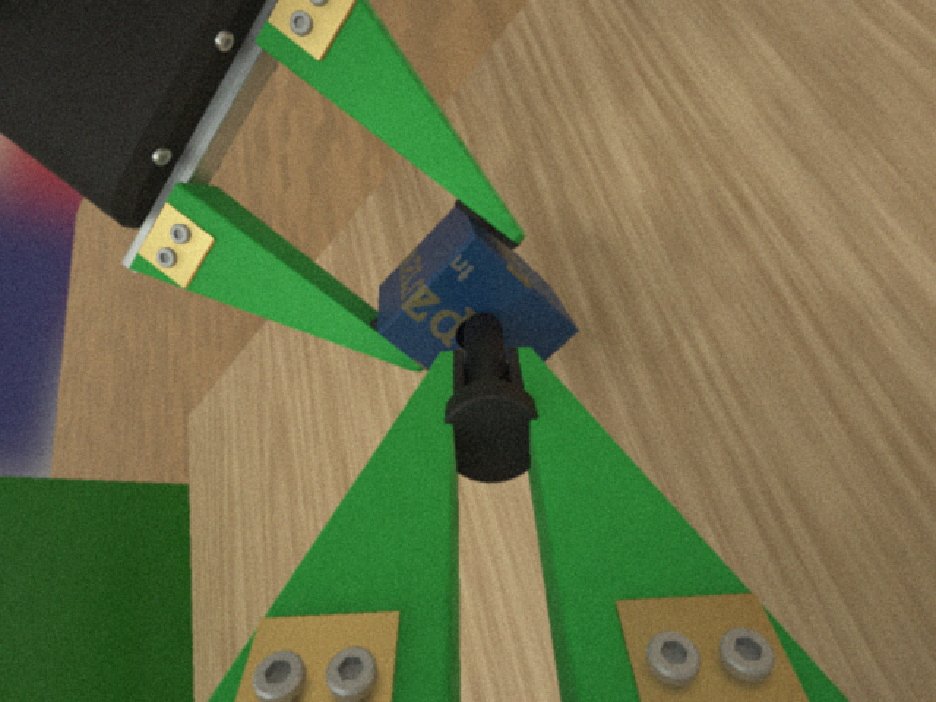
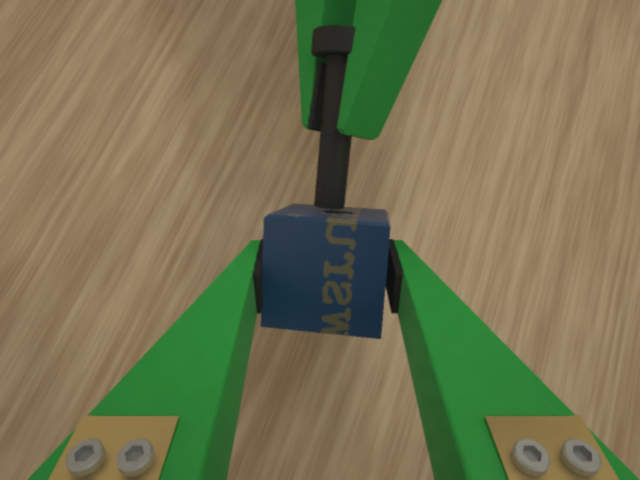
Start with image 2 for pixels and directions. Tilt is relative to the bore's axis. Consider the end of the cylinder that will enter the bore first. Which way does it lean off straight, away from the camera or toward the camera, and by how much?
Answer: Away from the camera, 6°
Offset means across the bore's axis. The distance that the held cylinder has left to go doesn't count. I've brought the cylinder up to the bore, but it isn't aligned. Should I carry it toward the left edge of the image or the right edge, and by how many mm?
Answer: The right edge, 3 mm
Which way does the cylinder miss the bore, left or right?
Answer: left
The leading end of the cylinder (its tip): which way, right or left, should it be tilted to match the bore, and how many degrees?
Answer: Right, 2°
